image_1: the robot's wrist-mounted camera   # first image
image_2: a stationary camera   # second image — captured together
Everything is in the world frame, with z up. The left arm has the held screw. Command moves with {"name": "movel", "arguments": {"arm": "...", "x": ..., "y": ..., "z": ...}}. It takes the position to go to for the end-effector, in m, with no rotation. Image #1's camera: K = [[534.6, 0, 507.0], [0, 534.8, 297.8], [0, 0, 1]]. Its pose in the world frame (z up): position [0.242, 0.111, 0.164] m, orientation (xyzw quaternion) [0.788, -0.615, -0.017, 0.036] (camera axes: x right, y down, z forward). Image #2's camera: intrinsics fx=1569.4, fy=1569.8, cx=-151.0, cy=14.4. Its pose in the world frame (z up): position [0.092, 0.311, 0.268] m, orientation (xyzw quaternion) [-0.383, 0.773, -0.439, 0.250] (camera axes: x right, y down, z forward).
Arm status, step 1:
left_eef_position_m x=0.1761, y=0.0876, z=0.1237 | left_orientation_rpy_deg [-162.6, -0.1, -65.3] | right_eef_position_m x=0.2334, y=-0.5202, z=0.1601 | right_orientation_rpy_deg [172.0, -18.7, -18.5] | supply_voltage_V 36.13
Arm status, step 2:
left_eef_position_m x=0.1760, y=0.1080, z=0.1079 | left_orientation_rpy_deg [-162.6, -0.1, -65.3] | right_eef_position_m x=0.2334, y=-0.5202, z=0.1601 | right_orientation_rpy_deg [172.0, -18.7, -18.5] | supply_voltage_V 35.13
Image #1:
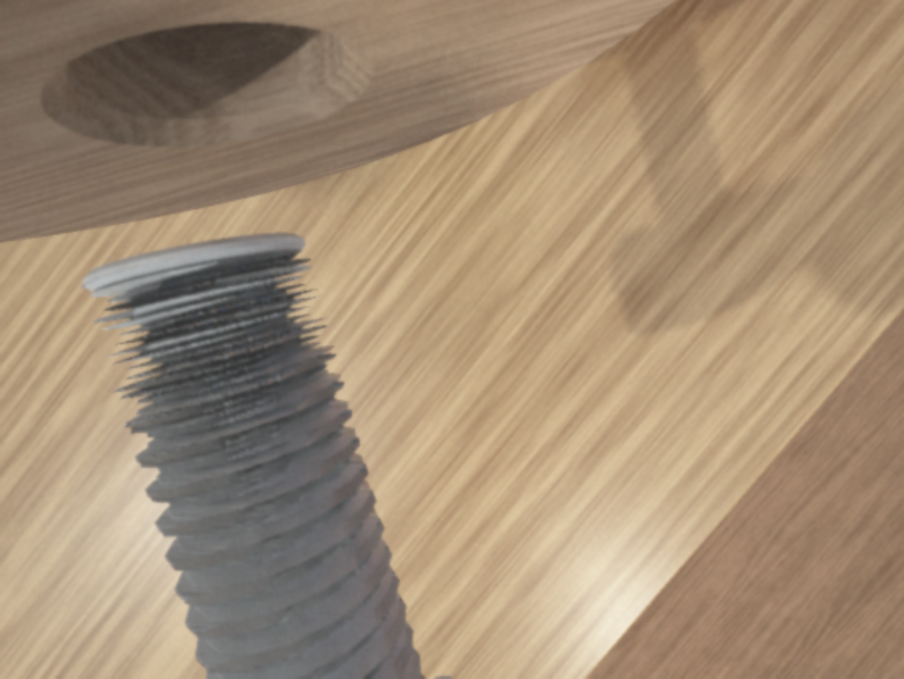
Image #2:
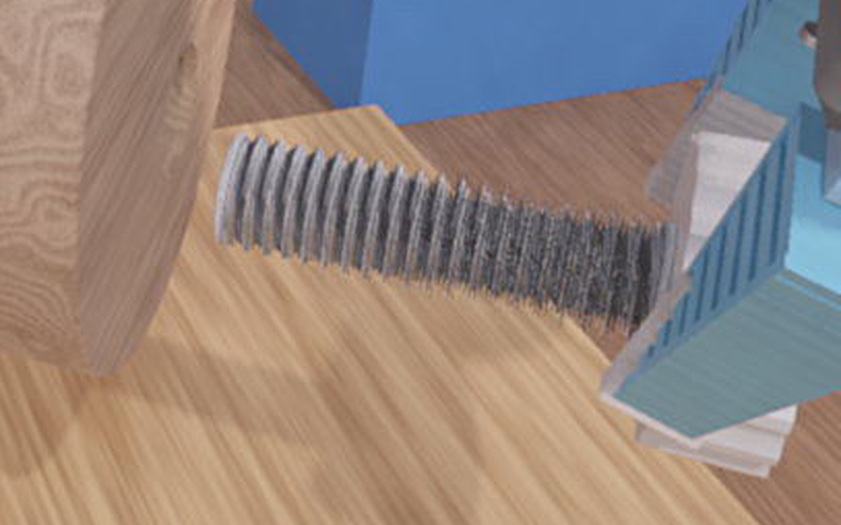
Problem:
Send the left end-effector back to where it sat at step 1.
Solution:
{"name": "movel", "arguments": {"arm": "left", "x": 0.1761, "y": 0.0876, "z": 0.1237}}
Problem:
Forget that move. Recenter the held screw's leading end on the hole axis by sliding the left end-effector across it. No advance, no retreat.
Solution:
{"name": "movel", "arguments": {"arm": "left", "x": 0.1809, "y": 0.0995, "z": 0.1147}}
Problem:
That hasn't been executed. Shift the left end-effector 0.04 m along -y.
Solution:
{"name": "movel", "arguments": {"arm": "left", "x": 0.1760, "y": 0.0680, "z": 0.1079}}
